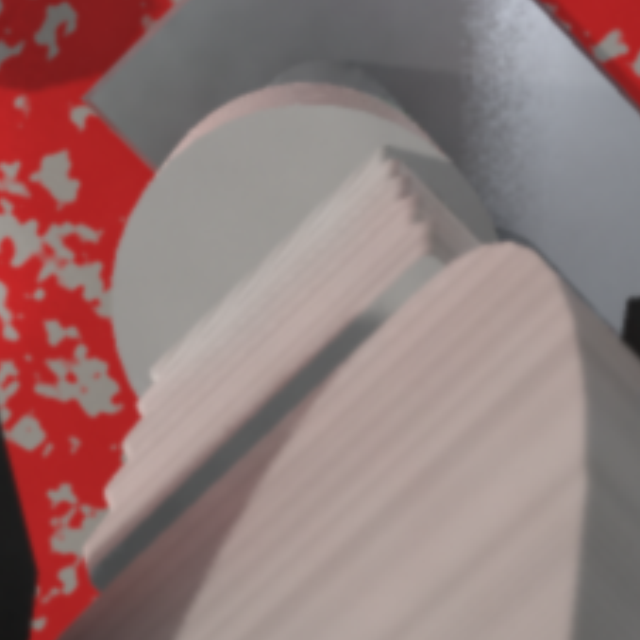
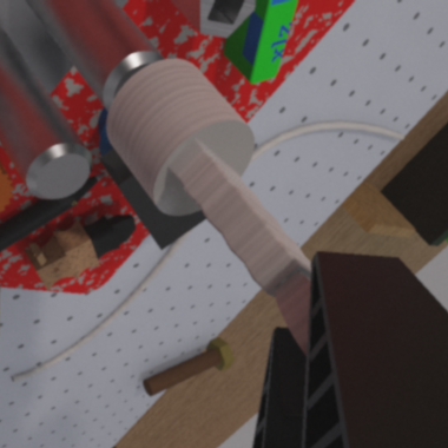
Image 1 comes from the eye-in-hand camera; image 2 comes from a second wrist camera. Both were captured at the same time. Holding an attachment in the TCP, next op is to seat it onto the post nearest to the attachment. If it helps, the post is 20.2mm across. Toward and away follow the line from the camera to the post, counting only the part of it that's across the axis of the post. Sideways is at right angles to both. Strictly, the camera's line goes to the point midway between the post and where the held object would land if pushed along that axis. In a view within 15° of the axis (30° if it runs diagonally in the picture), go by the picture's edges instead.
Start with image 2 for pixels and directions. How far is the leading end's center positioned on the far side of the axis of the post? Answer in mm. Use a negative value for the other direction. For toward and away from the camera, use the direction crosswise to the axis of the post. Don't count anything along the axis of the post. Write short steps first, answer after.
Leading end at (156, 110), post at (140, 91)
Gap along the axis ≈ 11.5 mm
Pushed straight on, it lands at (133, 82)
Its miss has a component of 11.5 px nearer to the camera
Scale that way ≈ 2.81 px/mm
Offset = 11.5 / 2.81 = 4.1 mm
Answer: -4.1
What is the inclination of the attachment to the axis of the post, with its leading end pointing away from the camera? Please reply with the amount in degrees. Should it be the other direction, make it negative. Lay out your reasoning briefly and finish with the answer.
Leading end at (156, 110)
50 mm back along its center line: (272, 254)
If it were straight, that would be at (272, 255)
The difference has a component of 0.3 px nearer to the camera
At about 1.7 px/mm, that's 0.3 / 1.7 = 0.2 mm
Its tail end leans asin(0.2 / 50) = 0° that way
Answer: 0
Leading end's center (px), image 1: (306, 246)
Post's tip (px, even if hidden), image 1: (340, 199)
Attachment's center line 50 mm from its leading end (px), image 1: (314, 416)
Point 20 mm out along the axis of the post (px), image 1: (349, 235)
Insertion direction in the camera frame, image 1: [0.00, -0.15, 0.99]
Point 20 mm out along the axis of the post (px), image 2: (180, 140)
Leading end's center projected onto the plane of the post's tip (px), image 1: (305, 224)
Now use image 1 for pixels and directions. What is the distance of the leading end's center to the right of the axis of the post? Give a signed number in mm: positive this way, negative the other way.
-3.3
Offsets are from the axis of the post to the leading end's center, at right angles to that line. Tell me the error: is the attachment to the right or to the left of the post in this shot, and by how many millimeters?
To the left, 3.3 millimeters
